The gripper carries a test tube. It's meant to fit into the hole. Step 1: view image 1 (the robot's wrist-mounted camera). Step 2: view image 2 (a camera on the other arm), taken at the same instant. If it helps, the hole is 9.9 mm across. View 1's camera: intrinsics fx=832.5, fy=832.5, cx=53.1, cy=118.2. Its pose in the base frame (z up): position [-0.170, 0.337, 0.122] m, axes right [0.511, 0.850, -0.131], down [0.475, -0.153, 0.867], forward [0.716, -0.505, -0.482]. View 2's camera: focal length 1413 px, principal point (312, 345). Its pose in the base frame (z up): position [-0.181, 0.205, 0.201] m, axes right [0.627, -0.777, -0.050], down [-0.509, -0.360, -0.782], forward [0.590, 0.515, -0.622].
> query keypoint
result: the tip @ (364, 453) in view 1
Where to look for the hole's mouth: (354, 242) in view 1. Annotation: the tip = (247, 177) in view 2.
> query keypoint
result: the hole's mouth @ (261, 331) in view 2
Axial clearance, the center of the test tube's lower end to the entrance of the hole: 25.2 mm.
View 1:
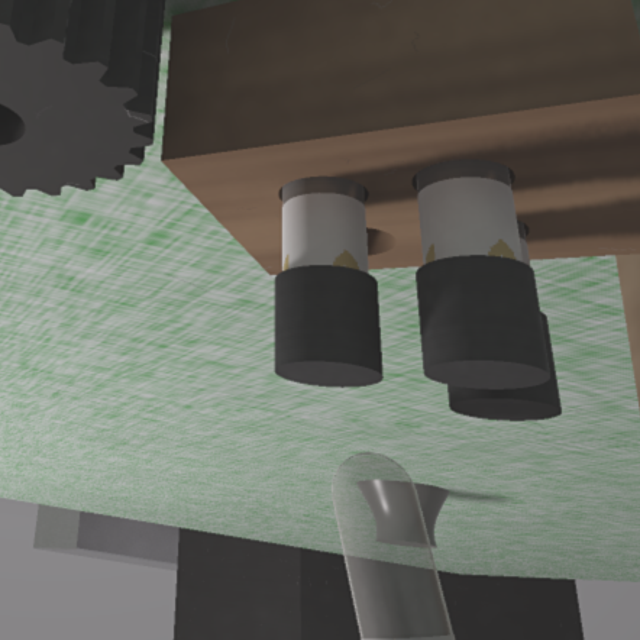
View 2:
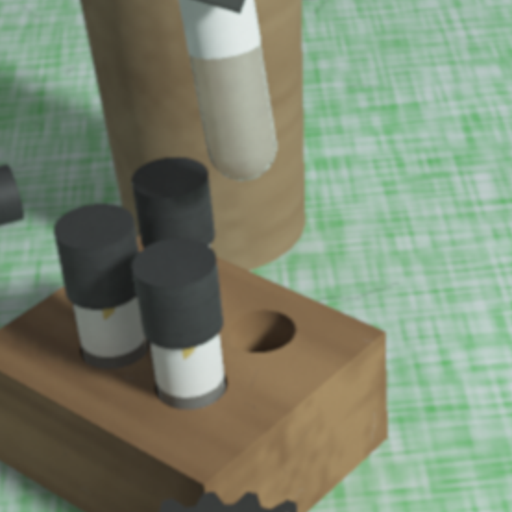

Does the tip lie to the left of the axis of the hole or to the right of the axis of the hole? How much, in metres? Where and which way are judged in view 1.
0.000 m
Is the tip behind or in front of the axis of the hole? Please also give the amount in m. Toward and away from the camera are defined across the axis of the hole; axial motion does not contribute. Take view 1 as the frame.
0.000 m
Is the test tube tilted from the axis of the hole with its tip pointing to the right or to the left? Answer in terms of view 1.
left
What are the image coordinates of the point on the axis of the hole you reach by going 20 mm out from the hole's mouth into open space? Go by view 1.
(362, 405)
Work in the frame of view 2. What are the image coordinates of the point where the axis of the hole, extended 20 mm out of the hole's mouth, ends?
(250, 211)
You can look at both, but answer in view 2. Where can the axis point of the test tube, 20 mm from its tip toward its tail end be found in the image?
(220, 26)
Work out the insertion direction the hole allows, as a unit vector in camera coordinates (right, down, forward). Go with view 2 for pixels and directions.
[0.05, 0.78, 0.62]
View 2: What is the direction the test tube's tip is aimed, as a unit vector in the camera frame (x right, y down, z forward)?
[0.14, 0.87, 0.48]
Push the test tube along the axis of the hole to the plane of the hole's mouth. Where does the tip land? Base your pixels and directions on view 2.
(261, 331)
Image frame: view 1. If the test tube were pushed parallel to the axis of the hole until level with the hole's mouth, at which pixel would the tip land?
(354, 242)
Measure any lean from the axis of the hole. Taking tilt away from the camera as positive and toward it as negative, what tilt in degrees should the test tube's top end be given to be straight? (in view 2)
-10°
